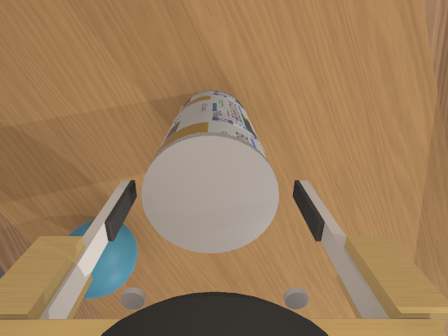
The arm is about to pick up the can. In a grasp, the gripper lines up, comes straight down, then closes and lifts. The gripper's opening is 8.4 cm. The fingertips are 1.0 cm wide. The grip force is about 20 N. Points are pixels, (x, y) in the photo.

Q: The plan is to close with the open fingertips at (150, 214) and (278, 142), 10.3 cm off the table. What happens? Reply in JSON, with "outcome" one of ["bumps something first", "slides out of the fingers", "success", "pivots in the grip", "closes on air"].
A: {"outcome": "success"}
